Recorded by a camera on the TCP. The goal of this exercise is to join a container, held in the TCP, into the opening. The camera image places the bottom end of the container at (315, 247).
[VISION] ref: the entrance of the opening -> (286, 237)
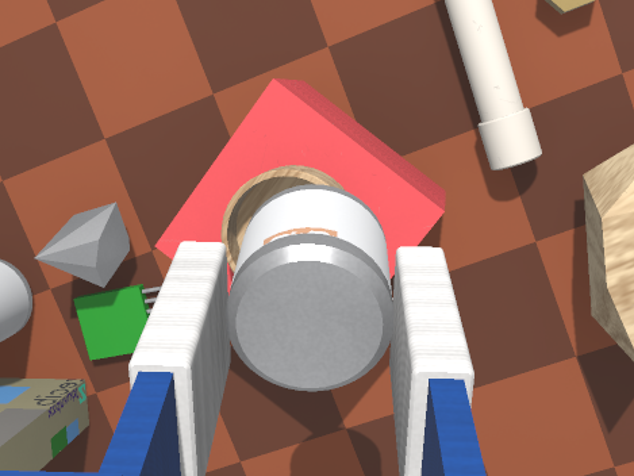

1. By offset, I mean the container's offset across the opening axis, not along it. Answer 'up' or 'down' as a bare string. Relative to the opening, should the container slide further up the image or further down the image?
down
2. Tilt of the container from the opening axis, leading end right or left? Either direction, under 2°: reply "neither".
Left
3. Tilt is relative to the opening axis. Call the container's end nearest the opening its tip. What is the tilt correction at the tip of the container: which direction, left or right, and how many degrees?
Right, 7°
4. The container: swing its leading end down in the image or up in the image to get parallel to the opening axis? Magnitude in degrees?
14° down
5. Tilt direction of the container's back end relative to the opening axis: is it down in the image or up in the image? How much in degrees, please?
14° down
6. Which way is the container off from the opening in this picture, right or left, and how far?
Right, 14.0 mm
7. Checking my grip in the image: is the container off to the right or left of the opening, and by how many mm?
Right, 14.0 mm
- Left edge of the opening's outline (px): (227, 235)
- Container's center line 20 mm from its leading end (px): (311, 293)
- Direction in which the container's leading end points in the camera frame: [0.02, -0.44, 0.90]
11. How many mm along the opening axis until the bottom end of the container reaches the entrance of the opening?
Can't tell exactly when looking along the axis: probably 38 to 61 mm. A side view would help.
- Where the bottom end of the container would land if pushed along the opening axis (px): (341, 217)
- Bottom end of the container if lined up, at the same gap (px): (247, 272)
